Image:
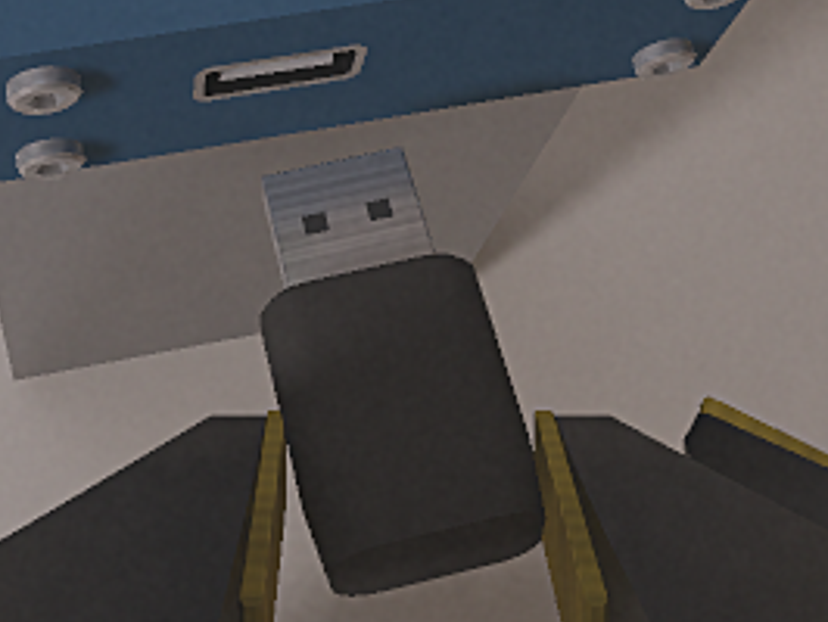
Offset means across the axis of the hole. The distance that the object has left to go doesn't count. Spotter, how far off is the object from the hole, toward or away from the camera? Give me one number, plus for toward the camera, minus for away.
-4.0 mm
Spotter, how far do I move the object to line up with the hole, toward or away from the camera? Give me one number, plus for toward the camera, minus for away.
+4.0 mm
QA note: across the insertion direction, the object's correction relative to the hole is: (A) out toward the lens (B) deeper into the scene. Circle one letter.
A
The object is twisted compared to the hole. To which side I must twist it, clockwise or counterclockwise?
Clockwise
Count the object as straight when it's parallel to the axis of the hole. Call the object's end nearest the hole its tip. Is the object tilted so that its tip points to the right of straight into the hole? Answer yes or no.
no
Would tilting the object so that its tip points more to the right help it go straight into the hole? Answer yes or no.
yes
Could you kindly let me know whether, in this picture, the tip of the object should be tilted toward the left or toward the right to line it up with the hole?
The tip should be tilted toward the right.
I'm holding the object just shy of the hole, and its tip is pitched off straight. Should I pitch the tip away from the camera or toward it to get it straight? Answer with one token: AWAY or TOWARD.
TOWARD
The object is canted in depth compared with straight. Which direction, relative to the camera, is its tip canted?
Away from the camera
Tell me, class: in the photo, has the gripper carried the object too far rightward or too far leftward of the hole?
It has carried it too far rightward.
